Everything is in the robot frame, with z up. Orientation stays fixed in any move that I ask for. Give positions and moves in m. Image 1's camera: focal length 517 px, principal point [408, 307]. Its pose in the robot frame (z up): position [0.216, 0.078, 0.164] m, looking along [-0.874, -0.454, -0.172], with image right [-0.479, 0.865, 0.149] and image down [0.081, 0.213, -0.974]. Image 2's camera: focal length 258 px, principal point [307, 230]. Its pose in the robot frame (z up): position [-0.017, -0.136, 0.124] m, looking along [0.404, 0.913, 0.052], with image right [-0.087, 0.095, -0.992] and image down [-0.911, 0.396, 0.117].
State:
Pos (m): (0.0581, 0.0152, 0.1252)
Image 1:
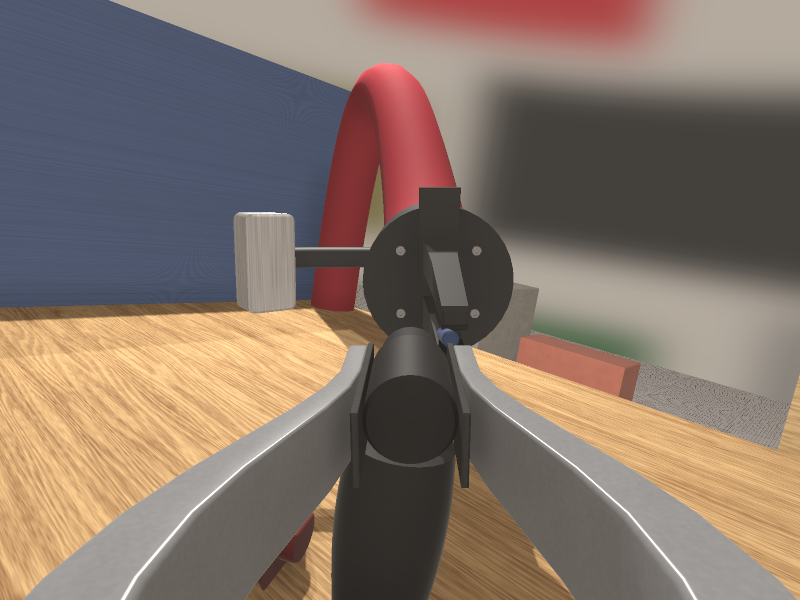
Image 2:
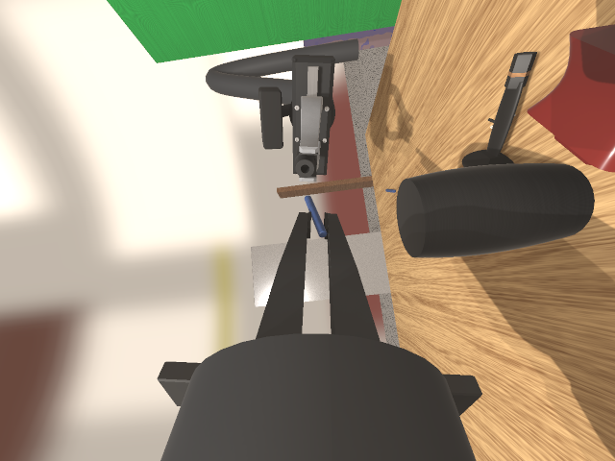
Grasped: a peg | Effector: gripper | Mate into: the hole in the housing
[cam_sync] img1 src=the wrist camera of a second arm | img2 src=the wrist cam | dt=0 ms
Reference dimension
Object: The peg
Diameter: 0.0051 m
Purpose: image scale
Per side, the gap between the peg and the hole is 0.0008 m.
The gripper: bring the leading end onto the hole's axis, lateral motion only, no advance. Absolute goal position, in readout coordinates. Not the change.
(0.0641, 0.0047, 0.1264)
